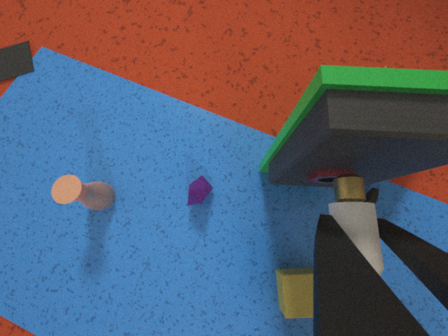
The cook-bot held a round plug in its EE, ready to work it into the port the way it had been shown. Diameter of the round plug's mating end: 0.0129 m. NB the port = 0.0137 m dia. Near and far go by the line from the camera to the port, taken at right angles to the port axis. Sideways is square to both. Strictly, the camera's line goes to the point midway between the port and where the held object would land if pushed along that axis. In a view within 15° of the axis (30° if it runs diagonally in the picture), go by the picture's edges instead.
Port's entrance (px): (330, 179)
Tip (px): (347, 175)
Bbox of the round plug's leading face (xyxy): [337, 173, 357, 177]
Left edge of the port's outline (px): (317, 180)
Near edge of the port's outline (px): (330, 177)
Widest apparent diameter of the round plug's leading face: 21 px
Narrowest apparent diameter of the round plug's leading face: 4 px
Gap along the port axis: 1.1 mm
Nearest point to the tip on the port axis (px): (330, 181)
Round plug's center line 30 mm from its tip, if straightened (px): (353, 238)
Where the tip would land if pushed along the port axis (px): (347, 173)
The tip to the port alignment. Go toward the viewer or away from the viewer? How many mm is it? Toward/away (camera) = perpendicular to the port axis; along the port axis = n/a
Unclear from this view: somewhere between 9.0 mm away and 21.0 mm away. A closer look or another angle would help.
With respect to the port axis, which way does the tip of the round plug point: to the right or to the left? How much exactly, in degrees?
0 degrees
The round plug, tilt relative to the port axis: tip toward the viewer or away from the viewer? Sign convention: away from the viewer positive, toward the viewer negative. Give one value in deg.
0
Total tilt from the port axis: 0 degrees
